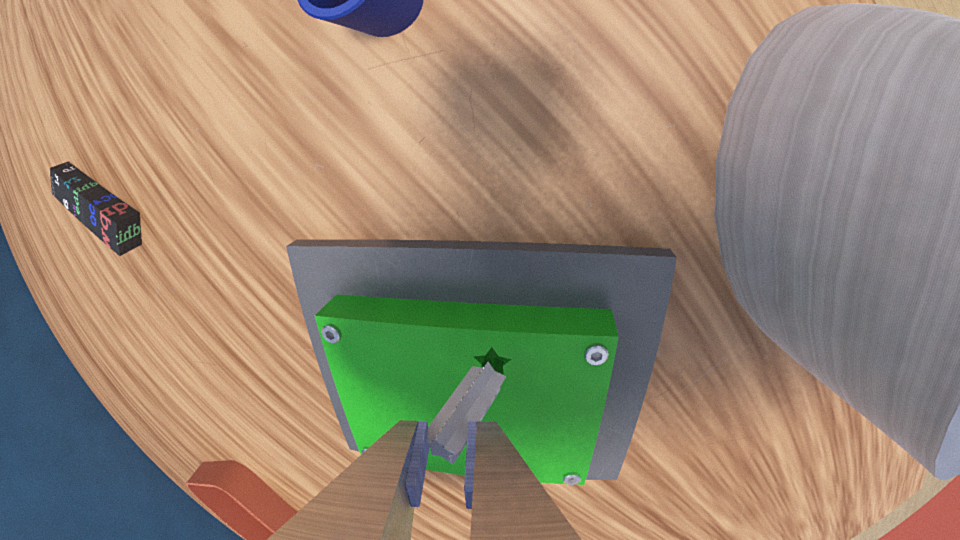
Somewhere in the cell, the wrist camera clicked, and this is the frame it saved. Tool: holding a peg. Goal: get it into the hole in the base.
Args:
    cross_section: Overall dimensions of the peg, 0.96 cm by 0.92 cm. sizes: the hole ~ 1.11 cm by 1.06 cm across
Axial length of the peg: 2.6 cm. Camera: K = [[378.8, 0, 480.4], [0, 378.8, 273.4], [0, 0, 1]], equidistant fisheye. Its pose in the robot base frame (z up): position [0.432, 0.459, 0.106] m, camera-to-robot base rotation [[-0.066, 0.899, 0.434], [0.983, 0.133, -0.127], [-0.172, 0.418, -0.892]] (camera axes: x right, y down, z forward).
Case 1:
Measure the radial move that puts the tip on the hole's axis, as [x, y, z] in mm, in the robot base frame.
[4.2, -0.6, 0.0]
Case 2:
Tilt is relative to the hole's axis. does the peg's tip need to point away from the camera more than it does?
yes
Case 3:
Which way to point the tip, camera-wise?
Away from the camera.
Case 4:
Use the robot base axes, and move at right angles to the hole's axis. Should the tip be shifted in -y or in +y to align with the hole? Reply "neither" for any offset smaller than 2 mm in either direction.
neither
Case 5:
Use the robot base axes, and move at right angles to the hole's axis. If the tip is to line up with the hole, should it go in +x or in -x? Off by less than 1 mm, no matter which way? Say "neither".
+x
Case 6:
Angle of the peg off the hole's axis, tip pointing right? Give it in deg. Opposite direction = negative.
15
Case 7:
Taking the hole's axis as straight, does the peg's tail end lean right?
no
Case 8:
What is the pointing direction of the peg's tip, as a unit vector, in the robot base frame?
[-0.15, 0.28, -0.95]
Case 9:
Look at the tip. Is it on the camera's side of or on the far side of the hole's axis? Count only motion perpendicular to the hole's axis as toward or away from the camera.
camera's side
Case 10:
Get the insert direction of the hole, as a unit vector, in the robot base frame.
[0.00, 0.00, -1.00]
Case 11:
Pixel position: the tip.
(489,374)
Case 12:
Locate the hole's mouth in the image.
(492,362)
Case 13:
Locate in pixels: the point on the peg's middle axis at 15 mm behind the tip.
(461,416)
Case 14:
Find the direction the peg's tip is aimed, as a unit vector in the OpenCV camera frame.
[0.45, -0.49, 0.75]
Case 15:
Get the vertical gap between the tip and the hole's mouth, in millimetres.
10.1
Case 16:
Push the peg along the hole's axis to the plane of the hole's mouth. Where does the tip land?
(495,351)
